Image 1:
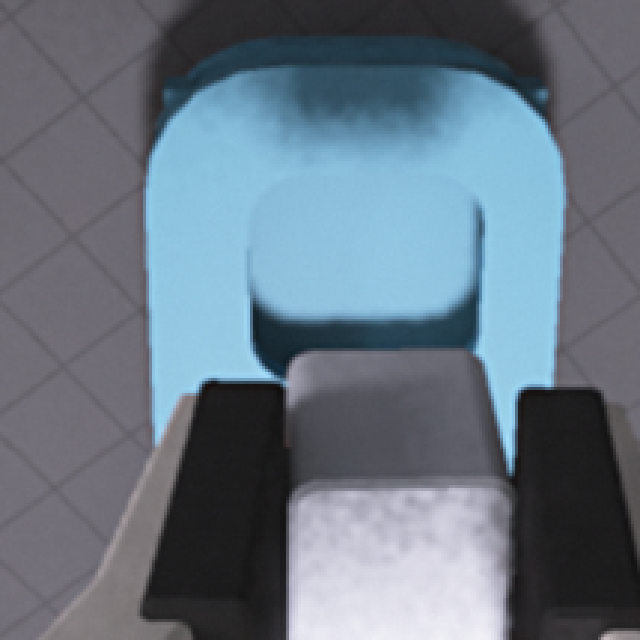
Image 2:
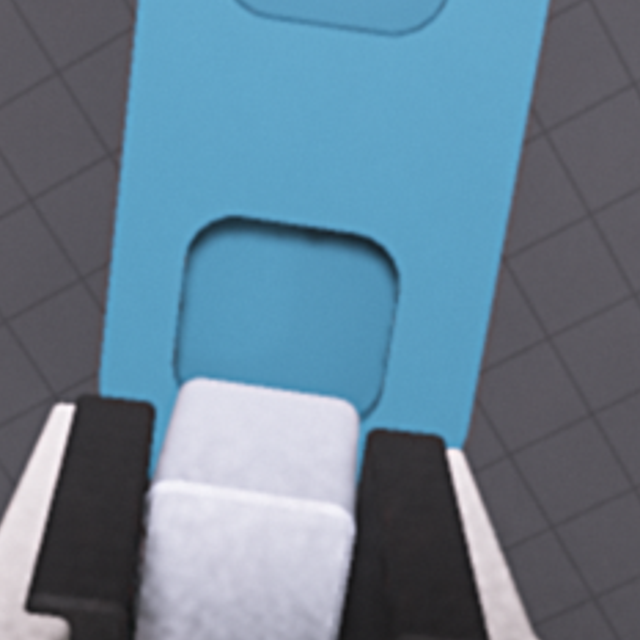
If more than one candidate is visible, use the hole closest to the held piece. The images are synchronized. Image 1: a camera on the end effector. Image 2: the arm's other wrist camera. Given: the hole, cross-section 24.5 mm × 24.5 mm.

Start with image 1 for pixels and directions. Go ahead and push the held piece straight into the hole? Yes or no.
Yes. It's lined up and straight, so push it straight in.
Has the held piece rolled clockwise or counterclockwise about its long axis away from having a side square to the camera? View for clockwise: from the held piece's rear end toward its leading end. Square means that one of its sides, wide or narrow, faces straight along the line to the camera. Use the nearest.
Clockwise
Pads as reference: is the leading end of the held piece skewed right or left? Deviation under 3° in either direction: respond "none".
Left
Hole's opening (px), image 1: (366, 281)
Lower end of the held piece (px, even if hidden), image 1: (385, 434)
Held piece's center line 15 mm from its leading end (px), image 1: (396, 531)
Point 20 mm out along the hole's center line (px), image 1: (376, 372)
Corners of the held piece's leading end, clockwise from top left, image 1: (294, 354), (479, 352), (472, 510), (294, 513)
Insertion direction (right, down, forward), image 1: [-0.08, -0.39, 0.92]
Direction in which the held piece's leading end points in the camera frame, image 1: [-0.08, -0.38, 0.92]
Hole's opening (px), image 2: (284, 325)
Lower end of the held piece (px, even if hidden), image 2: (259, 468)
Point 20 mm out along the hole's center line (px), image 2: (271, 397)
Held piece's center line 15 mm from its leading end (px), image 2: (246, 548)
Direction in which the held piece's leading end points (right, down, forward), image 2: [0.07, -0.32, 0.95]
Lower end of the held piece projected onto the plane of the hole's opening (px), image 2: (282, 336)
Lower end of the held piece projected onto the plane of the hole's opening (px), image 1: (366, 271)
